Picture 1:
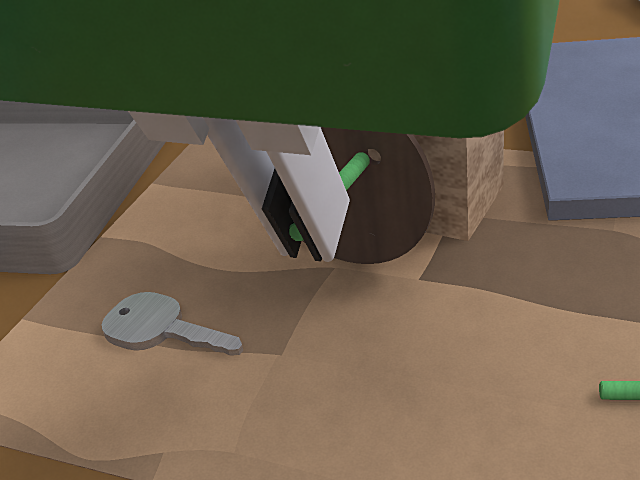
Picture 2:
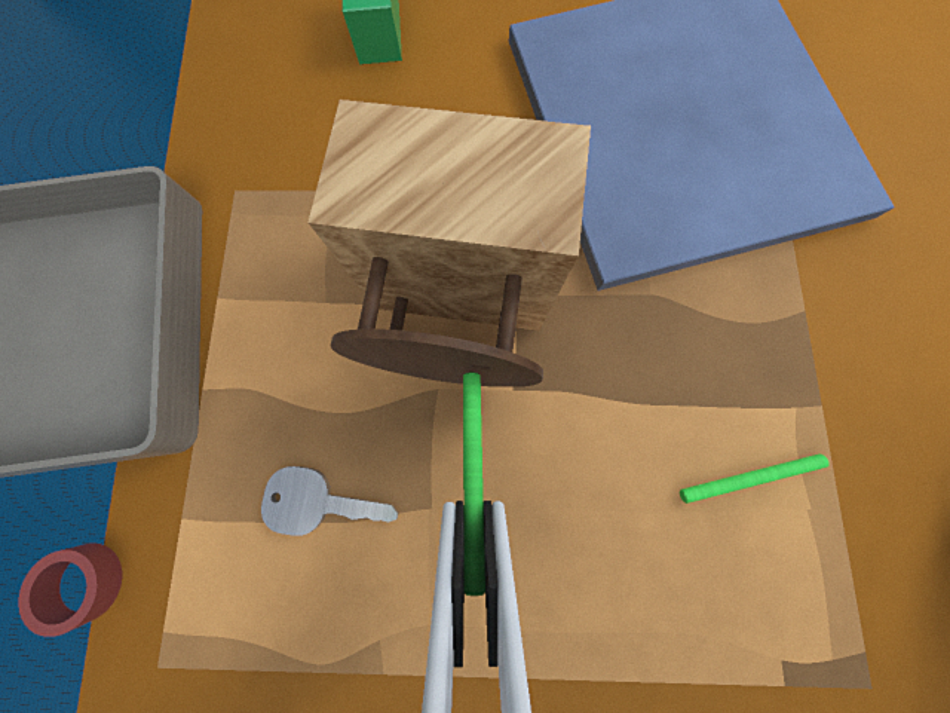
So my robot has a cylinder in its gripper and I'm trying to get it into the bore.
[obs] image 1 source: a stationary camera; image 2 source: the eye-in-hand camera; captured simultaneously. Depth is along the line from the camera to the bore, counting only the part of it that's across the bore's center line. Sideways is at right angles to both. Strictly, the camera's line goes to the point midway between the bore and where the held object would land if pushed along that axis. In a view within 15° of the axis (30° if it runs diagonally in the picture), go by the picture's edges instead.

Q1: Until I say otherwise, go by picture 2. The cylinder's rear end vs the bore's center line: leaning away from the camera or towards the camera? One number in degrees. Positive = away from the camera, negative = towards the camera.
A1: -11
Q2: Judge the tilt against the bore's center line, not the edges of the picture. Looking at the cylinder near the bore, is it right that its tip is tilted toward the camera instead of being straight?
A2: No
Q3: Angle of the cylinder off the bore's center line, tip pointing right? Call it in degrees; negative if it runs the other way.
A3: -9
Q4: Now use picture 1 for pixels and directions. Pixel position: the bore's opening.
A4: x=372, y=156
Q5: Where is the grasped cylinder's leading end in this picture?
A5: x=362, y=159
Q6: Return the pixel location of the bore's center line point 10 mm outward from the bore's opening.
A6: x=359, y=172
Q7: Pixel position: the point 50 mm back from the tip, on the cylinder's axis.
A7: x=308, y=220
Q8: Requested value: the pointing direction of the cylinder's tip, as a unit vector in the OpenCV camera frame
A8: [0.34, -0.42, 0.84]
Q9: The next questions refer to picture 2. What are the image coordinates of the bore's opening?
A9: x=481, y=367
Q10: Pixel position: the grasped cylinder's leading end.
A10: x=471, y=374
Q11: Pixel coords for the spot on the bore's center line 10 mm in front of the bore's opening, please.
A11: x=476, y=399
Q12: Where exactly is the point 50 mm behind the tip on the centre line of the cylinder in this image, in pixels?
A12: x=474, y=557
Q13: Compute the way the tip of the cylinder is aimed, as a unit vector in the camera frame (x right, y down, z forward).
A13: [-0.01, -0.92, 0.40]
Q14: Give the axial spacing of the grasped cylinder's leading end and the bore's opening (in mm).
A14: 2.7 mm
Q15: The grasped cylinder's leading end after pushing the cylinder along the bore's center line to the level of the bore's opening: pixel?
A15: x=472, y=366
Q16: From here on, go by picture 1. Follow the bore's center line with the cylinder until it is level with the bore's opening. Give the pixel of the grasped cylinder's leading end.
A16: x=365, y=155
